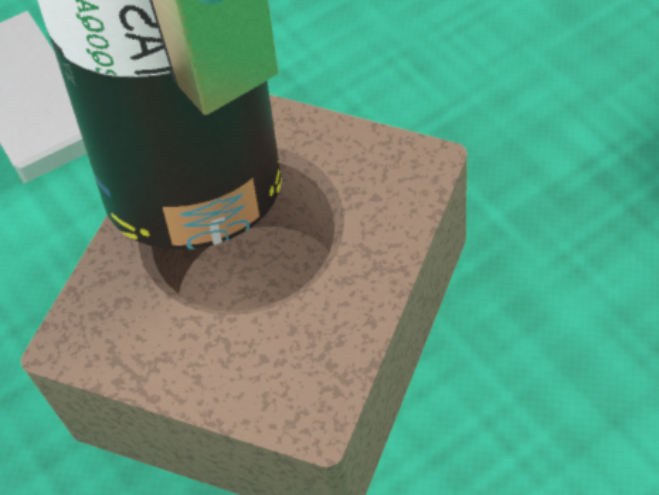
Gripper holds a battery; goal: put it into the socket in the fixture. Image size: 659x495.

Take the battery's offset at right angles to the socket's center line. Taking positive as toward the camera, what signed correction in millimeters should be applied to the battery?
+8.9 mm
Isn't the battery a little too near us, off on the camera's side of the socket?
No
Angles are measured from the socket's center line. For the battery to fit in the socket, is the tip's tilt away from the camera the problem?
No
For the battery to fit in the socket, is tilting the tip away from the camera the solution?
Yes
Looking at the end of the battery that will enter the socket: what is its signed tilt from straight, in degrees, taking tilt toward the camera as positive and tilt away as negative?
8°
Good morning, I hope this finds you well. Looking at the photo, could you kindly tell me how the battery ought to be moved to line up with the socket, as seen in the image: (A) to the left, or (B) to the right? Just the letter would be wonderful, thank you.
B
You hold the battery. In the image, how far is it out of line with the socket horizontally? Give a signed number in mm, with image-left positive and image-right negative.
+6.3 mm
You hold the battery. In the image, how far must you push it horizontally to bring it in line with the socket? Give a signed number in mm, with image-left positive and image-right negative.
-6.3 mm
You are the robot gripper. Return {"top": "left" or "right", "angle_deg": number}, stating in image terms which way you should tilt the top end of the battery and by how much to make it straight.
{"top": "left", "angle_deg": 4}
